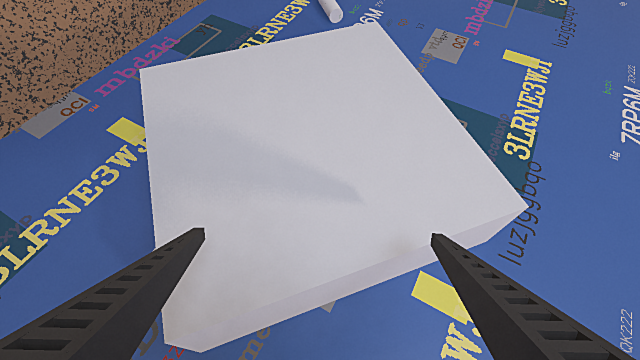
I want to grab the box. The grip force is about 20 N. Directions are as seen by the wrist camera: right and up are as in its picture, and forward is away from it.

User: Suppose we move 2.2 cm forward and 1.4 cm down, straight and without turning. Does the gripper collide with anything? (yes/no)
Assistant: yes

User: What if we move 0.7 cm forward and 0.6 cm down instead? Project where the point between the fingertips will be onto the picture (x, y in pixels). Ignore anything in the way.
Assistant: (318, 247)

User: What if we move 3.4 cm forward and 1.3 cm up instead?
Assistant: (318, 201)
